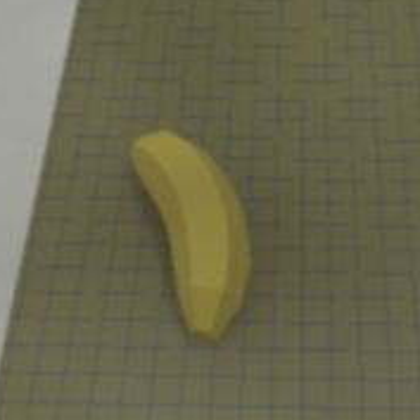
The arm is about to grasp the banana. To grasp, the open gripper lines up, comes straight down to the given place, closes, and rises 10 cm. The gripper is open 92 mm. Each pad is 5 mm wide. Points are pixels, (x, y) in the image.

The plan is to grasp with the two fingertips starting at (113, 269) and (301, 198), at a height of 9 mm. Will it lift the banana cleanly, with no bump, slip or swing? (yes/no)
yes
